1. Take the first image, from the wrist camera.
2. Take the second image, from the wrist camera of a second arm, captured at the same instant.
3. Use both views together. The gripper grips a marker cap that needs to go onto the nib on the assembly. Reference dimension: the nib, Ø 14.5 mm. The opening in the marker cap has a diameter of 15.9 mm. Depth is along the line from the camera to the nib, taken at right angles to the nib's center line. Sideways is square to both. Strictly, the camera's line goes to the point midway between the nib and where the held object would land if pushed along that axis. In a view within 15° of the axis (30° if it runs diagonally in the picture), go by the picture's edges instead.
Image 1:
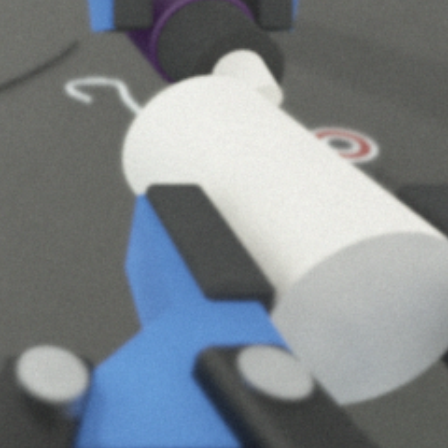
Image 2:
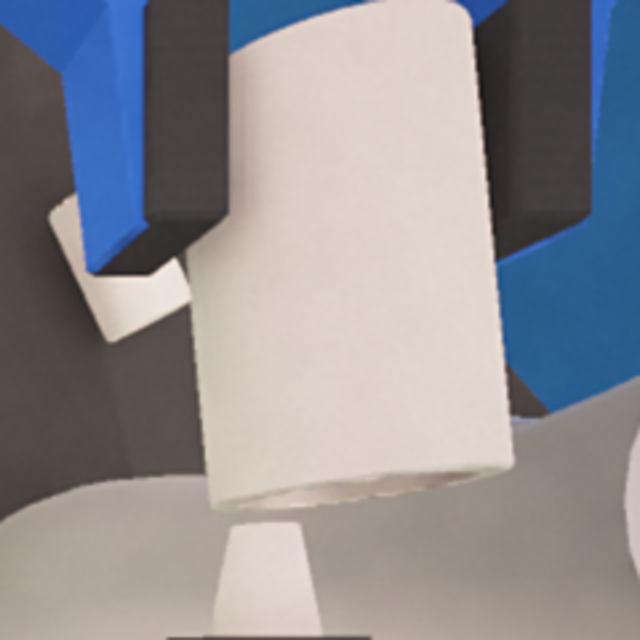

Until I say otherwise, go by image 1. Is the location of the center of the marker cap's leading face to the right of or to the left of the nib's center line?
Left

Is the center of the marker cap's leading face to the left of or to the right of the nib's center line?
Left
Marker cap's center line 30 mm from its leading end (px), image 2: (314, 105)
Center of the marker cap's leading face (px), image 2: (352, 491)
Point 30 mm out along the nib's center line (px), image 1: (417, 240)
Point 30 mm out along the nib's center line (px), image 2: (264, 112)
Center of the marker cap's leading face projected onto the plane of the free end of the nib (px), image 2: (352, 533)
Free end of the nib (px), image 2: (264, 526)
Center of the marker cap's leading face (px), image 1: (196, 144)

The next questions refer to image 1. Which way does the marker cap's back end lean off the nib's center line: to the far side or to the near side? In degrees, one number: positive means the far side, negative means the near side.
4

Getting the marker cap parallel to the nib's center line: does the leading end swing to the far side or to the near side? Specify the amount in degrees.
Far side, 4°
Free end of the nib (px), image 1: (265, 99)
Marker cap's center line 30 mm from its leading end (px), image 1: (352, 305)
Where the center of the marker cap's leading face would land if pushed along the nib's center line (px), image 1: (186, 132)

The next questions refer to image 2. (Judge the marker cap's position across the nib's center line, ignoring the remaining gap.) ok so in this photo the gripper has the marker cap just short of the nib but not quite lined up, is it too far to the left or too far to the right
too far to the right
